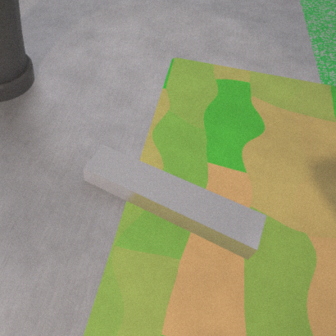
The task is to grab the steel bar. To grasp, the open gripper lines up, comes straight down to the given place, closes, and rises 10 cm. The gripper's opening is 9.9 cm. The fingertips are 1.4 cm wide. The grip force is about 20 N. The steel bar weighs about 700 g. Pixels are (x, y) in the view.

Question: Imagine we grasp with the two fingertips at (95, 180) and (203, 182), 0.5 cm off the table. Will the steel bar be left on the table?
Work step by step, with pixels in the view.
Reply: Way in: a finger hits the steel bar at (95, 165).
Answer: Yes
